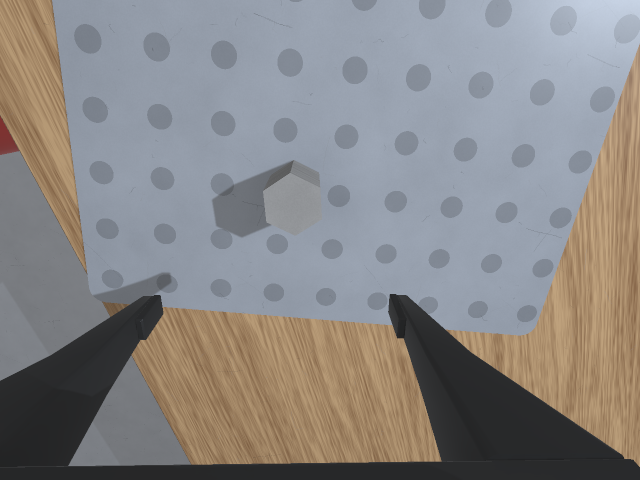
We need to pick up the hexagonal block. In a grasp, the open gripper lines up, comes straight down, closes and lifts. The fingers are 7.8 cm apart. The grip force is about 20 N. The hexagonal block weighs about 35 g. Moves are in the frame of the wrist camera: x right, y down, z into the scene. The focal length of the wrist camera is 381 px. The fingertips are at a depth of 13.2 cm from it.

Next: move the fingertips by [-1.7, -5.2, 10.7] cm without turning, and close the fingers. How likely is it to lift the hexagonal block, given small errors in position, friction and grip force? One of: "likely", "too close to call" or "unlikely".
likely
